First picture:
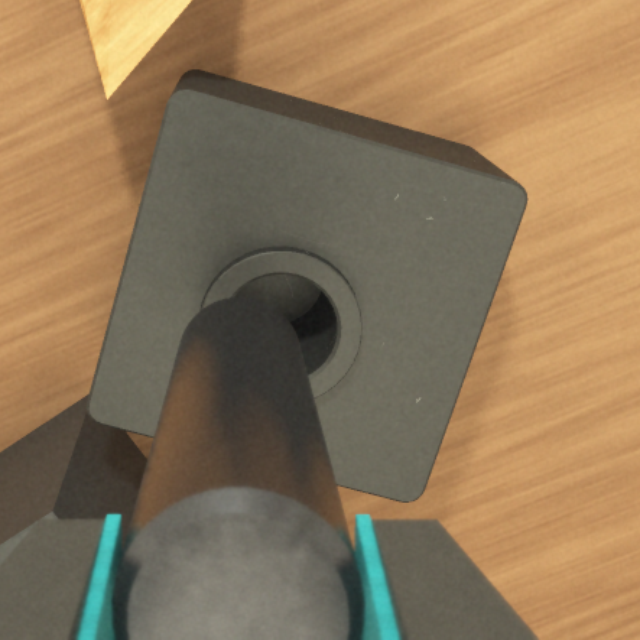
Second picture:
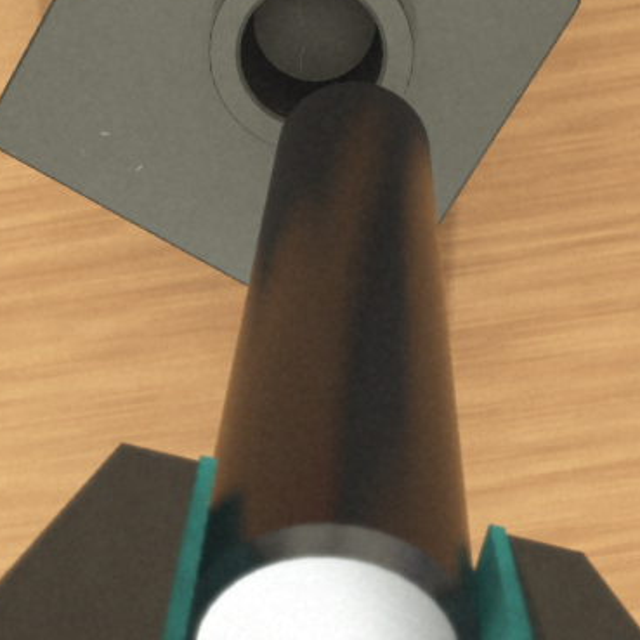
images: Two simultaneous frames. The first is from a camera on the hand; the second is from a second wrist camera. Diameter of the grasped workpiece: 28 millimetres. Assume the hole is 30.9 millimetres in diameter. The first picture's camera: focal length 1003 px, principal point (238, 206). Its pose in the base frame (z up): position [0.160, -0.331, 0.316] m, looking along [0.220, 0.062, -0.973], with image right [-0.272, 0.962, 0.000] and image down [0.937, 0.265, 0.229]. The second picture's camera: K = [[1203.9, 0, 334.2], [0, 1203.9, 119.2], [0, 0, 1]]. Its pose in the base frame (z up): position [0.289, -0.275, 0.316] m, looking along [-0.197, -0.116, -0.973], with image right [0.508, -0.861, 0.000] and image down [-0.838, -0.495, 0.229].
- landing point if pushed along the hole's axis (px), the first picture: (239, 301)
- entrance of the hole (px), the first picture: (280, 330)
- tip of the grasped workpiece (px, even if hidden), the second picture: (353, 149)
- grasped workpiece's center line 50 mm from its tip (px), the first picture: (239, 421)
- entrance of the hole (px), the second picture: (311, 54)
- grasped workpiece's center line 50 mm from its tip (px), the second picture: (347, 280)

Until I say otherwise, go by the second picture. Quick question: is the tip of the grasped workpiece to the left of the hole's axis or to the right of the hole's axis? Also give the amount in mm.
right, 8.5 mm

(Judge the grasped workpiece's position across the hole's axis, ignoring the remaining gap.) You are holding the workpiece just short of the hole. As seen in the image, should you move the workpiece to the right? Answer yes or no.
No
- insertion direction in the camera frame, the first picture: [0.00, -0.23, 0.97]
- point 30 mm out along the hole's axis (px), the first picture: (285, 374)
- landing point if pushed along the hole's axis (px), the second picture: (351, 103)
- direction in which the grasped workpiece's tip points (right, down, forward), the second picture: [0.03, -0.36, 0.93]
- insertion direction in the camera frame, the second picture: [0.00, -0.23, 0.97]

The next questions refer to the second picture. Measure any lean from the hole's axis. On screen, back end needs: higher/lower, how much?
Higher, 8.0°

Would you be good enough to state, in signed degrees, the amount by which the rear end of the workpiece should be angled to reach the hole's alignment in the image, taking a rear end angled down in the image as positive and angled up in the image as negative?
-8.0°
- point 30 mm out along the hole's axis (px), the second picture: (308, 82)

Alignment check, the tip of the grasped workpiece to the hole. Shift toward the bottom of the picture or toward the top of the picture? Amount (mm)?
up, 10.8 mm

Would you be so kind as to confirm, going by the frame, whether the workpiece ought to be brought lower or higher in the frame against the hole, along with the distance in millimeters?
Higher, 10.8 mm

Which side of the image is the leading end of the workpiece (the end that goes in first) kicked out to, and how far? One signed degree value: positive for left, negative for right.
-2.0°

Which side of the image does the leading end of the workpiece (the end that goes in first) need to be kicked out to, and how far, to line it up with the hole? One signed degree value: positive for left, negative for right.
2.0°
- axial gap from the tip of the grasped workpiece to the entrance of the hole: 39.0 mm
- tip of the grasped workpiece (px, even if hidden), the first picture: (239, 355)

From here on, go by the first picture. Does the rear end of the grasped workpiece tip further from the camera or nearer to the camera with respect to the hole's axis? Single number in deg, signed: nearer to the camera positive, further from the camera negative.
8.2
